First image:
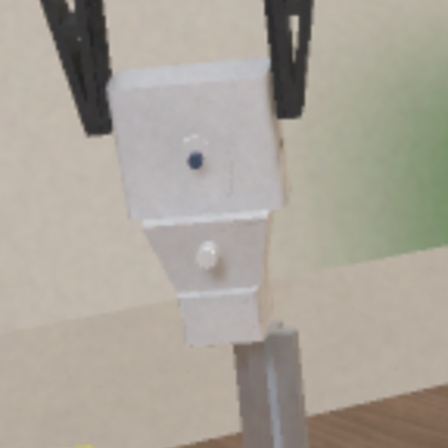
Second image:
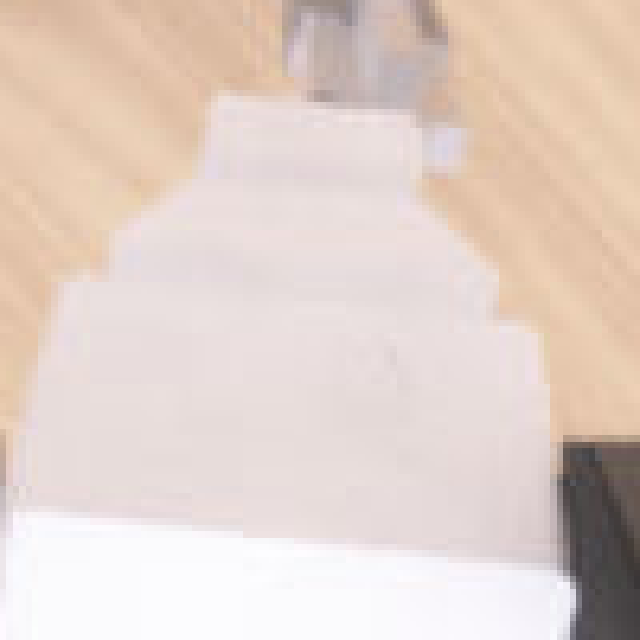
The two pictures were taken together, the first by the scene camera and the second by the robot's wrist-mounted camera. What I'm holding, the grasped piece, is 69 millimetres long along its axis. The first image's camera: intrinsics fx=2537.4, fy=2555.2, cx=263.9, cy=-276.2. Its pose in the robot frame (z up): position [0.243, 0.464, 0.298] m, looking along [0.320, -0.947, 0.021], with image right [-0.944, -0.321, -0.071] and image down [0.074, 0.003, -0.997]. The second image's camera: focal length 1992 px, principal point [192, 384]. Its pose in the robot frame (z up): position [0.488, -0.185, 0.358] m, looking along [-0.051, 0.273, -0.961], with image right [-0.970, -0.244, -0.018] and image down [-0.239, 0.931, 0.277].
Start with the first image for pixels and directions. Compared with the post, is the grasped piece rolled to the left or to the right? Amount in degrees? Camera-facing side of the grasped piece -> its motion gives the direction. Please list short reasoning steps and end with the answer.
Across its leading end, its midline runs from [192, 328] to [269, 323]
Matched to the post, that would run from [193, 325] to [268, 326]
So it's rolled about 9° to the right
Answer: 9 degrees right
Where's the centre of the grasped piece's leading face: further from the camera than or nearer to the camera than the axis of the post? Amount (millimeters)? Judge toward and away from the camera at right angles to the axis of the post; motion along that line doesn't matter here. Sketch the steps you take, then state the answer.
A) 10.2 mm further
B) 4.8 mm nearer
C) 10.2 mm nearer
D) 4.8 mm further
The first image: leading end at [230, 325], post at [264, 330]
The second image: leading end at [304, 195], post at [384, 133]
Let g be the gap along the axis, d the offset away from the first image's camera, and s the offset to the right in the first image
s ≈ -8.6 mm
In the first image it looks 2.0 mm out along the axis: 0.96 g + 0.29 d = 2.0
In the second image it looks 4.4 mm out along the axis: 0.24 g - 0.96 d + 0.12 s = 4.4
Solving: g = 3.5 mm, d = -4.8 mm
Answer: B
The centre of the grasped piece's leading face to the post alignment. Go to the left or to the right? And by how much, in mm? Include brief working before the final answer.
Leading end at [230, 325], post at [264, 330]
Gap along the axis ≈ 3.6 mm
Pushed straight on, it lands at [232, 339]
Its miss has a component of 33.2 px to the left
Scale that way ≈ 3.87 px/mm
Offset = 33.2 / 3.87 = 8.6 mm
Answer: 8.6 mm right
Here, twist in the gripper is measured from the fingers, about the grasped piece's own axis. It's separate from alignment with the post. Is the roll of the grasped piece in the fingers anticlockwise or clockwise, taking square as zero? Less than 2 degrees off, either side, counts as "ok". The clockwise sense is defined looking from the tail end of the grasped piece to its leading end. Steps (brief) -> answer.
Across its leading end, its midline runs from [192, 328] to [269, 323]
Square in the fingers, that would run from [191, 330] to [270, 321]
So it's rolled about 5° clockwise
Answer: clockwise
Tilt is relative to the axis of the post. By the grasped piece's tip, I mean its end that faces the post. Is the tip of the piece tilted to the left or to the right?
The tip is tilted to the right.
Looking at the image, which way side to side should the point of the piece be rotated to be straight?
Left
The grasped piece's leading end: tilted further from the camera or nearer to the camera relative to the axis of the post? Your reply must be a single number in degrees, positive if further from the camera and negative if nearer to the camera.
10
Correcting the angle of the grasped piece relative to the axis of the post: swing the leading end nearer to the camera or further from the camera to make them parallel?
nearer
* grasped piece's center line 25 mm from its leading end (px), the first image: [215, 236]
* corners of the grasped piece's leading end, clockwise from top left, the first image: [198, 310], [275, 304], [264, 342], [185, 348]
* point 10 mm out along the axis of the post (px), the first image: [260, 292]
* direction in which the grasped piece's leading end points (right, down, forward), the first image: [0.15, 0.96, 0.23]
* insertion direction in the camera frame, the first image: [0.10, 0.99, 0.06]
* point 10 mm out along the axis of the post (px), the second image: [389, 157]
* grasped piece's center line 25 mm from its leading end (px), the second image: [295, 315]
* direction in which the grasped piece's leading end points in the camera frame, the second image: [0.08, -0.51, 0.86]
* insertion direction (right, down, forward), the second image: [0.04, -0.36, 0.93]
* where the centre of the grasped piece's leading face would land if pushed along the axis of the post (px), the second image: [303, 186]
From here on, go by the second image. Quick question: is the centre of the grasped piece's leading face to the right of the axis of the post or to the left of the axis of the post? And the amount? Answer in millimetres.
8.0 mm left
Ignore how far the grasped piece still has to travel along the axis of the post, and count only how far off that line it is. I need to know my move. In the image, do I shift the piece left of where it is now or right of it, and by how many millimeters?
Right of it, 8.0 mm
